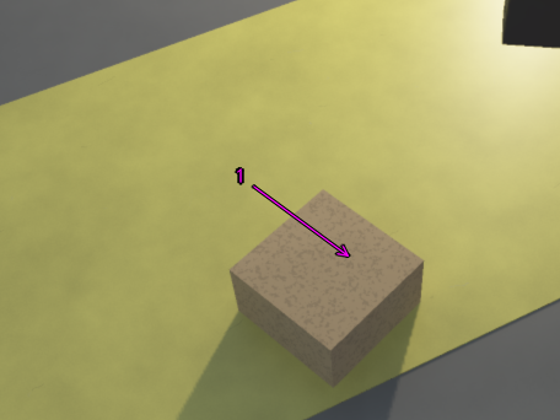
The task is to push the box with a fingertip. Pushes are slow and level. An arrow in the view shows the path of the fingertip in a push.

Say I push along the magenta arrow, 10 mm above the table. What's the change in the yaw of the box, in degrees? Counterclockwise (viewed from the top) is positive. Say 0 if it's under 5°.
-33
